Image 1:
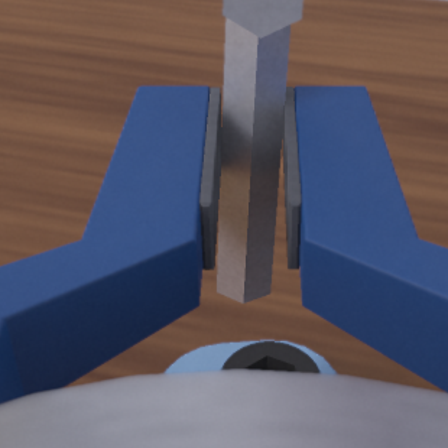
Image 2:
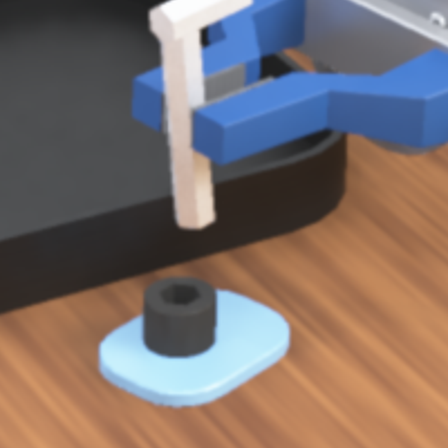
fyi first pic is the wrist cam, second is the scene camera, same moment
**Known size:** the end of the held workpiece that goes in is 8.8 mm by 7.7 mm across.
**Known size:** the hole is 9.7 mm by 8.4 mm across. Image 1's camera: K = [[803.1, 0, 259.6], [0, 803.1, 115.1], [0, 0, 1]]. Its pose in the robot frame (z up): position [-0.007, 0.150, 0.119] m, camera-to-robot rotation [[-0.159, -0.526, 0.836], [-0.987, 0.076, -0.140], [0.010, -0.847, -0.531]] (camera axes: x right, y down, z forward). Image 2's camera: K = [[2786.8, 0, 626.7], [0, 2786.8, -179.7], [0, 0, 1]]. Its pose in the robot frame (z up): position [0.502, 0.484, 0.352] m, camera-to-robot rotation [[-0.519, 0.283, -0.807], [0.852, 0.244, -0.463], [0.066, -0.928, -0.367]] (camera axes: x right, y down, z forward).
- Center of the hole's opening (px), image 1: (270, 379)
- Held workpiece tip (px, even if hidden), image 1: (243, 285)
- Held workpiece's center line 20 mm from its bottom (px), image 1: (250, 167)
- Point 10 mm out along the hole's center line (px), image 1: (271, 335)
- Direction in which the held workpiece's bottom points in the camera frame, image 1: [-0.05, 0.88, 0.47]
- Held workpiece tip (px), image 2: (195, 220)
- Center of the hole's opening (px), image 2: (180, 294)
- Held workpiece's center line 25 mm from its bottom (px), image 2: (186, 121)
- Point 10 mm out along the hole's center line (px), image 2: (180, 255)
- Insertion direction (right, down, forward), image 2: [-0.07, 0.93, 0.37]
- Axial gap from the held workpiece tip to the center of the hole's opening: 20.7 mm
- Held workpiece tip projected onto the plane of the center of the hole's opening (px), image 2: (194, 300)
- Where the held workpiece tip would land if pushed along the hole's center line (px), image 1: (243, 381)
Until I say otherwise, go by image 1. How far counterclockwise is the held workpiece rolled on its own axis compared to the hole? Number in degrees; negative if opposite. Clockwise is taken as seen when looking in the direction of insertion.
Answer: -6
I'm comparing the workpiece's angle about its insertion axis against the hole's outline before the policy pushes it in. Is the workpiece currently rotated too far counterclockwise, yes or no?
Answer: No.
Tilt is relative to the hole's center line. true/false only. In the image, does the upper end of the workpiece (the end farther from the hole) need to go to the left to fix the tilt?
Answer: true
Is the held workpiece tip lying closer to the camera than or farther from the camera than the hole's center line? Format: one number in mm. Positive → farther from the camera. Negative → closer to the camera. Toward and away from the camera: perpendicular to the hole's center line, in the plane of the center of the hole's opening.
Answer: -0.5
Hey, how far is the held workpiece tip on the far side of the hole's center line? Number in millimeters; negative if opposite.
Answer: -0.5
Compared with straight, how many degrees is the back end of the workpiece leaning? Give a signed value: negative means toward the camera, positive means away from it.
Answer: +4°
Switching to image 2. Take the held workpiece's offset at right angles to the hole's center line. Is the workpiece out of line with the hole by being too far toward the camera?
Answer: Yes
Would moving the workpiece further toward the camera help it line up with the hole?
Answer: No
